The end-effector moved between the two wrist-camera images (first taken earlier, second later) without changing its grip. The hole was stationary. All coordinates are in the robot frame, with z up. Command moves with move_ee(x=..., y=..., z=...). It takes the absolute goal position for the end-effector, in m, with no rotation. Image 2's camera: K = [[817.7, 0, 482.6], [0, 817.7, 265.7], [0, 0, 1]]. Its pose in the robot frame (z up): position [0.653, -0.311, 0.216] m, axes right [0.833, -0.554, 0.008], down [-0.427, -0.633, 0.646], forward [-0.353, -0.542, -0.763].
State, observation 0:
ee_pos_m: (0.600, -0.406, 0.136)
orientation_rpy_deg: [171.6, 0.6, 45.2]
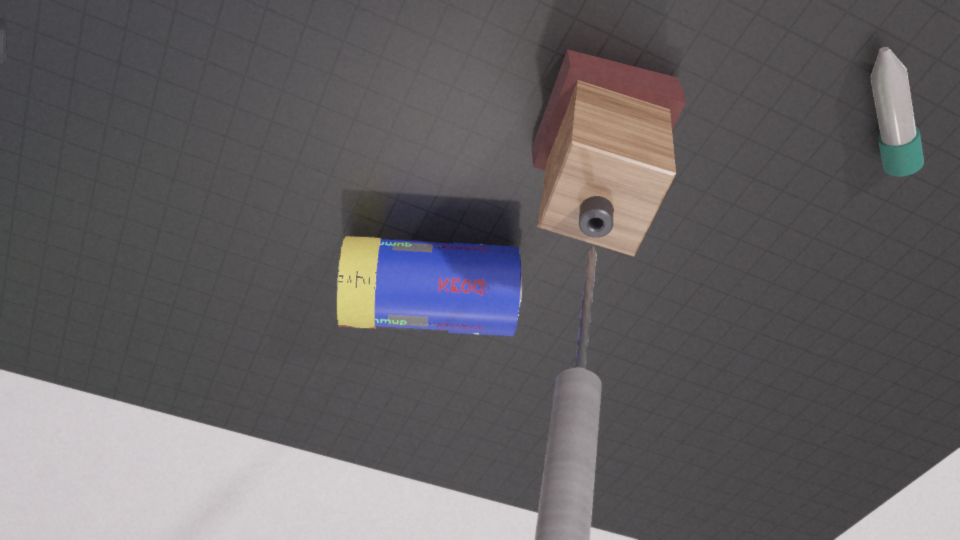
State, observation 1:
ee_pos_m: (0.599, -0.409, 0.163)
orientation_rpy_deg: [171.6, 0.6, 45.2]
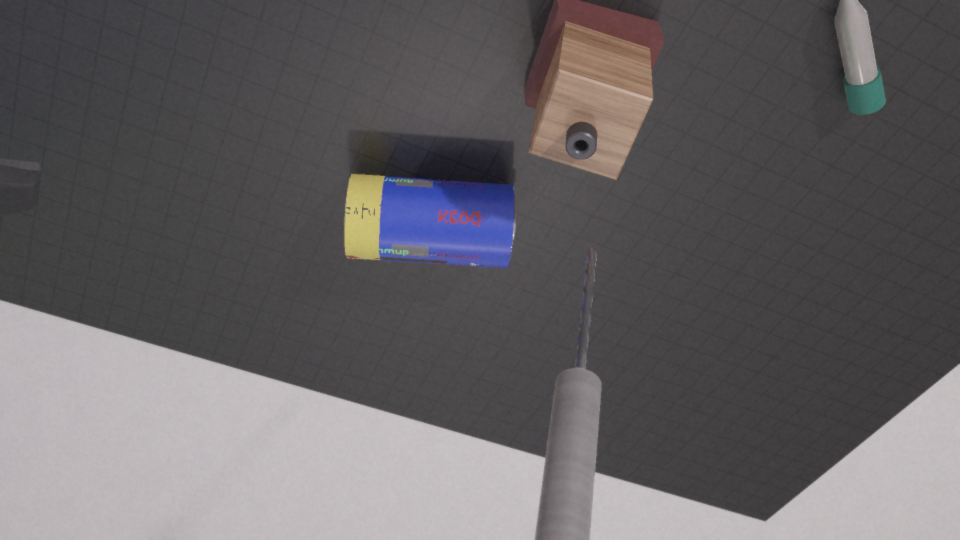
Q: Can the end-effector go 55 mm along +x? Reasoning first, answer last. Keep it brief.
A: Now at (0.599, -0.409, 0.163)
Move by (0.055, 0.000, 0.000)
x: 0.599 + 0.055 = 0.654
y: -0.409 + 0.000 = -0.409
z: 0.163 + 0.000 = 0.163
Final answer: move_ee(x=0.654, y=-0.409, z=0.163)
